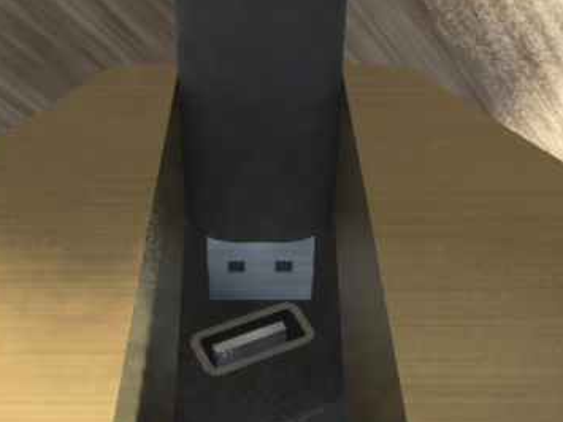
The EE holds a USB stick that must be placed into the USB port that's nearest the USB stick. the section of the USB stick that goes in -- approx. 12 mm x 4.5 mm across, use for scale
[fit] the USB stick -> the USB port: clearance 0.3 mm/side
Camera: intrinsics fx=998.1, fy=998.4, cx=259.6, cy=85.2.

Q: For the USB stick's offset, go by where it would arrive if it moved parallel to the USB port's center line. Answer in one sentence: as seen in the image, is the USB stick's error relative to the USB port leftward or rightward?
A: Its error is rightward.
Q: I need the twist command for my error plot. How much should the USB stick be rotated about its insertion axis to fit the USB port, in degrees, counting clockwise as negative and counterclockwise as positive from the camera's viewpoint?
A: 25.3°
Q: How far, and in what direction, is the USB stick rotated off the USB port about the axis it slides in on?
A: 25.3 degrees clockwise
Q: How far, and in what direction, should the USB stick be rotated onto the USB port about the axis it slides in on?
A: 25.3 degrees counterclockwise
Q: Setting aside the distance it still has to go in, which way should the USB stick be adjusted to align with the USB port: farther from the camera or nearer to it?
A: Farther
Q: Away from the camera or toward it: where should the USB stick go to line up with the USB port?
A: Away from it
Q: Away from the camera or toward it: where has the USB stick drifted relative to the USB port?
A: Toward it
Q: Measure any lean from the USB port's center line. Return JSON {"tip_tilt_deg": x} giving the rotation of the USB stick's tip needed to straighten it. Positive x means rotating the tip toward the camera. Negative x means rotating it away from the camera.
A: {"tip_tilt_deg": 2.5}
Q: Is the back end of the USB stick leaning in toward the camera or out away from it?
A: toward
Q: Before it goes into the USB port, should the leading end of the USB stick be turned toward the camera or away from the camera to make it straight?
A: toward
